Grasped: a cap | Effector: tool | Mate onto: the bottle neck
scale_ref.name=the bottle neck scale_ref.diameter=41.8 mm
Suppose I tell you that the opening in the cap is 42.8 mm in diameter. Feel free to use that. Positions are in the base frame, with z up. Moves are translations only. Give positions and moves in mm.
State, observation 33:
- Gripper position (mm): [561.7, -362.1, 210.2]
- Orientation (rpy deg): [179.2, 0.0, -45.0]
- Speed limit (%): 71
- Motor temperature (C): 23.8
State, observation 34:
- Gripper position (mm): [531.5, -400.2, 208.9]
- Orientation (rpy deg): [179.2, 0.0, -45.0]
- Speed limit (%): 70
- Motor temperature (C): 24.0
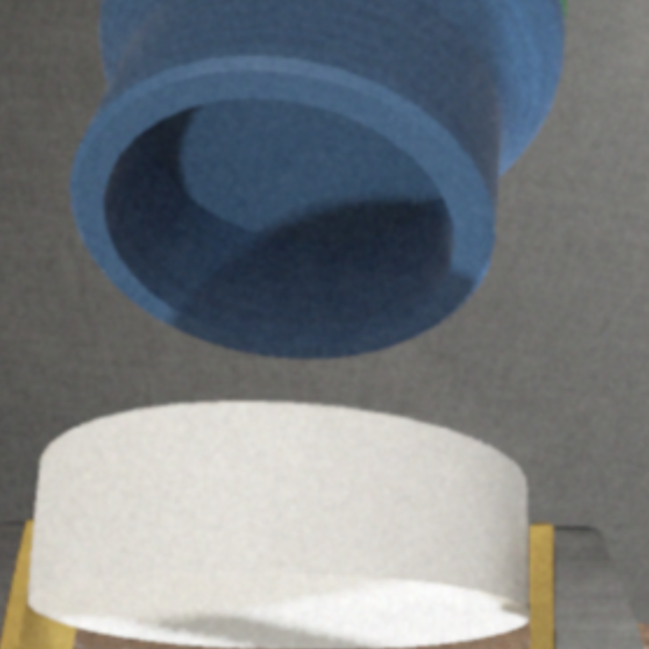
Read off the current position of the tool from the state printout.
[531.5, -400.2, 208.9]
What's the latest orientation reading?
[179.2, 0.0, -45.0]
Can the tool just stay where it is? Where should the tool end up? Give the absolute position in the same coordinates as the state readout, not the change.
[531.5, -400.2, 208.9]
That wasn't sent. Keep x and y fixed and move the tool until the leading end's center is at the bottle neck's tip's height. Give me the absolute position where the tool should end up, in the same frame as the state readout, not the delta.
[531.5, -400.2, 189.4]
